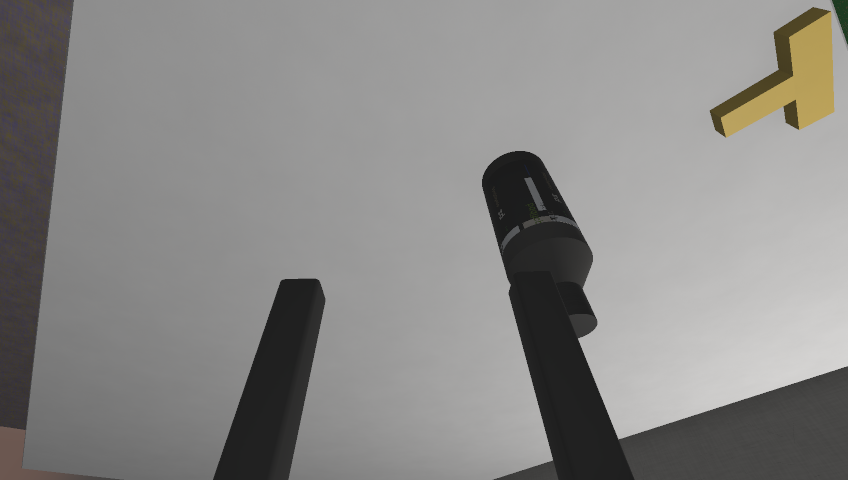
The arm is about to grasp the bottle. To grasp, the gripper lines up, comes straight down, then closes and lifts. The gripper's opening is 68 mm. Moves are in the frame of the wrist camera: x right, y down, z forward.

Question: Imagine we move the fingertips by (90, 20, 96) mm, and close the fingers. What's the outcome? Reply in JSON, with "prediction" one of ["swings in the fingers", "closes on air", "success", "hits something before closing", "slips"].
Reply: {"prediction": "success"}

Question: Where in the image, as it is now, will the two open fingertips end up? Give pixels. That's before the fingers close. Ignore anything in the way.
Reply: (507, 300) and (613, 296)
